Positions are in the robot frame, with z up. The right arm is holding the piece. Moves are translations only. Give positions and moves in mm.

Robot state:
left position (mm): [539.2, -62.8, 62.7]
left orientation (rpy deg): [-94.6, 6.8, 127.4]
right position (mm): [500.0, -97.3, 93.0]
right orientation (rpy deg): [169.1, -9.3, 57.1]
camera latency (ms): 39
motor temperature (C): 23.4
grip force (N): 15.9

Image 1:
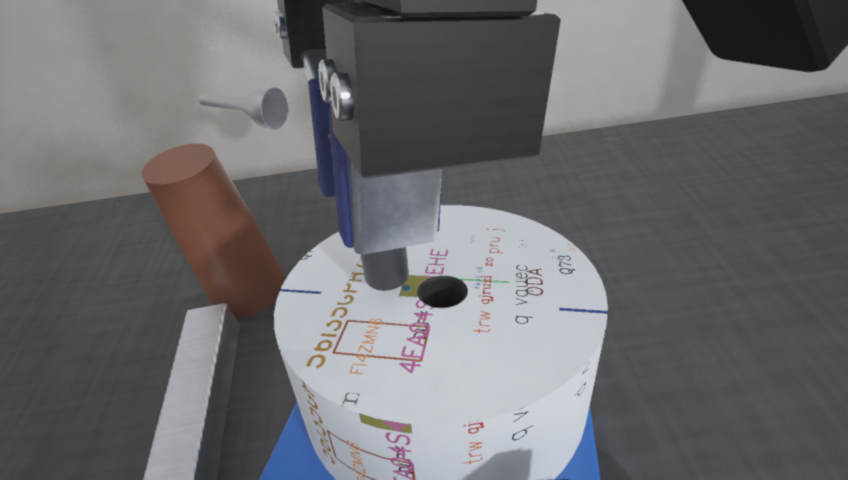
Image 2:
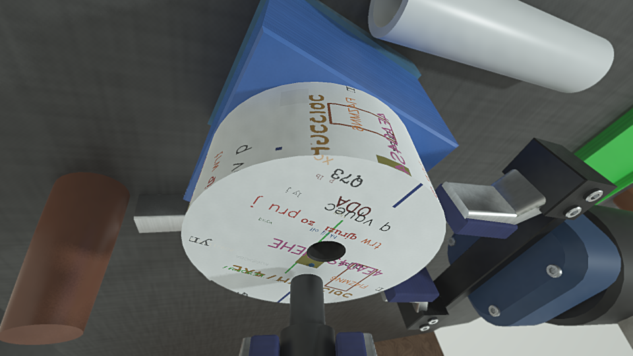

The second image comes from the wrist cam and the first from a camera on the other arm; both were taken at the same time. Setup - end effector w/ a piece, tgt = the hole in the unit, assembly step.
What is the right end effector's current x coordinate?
500.0
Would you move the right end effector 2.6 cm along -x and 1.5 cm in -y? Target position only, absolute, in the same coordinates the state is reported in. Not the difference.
[474.0, -112.3, 93.0]
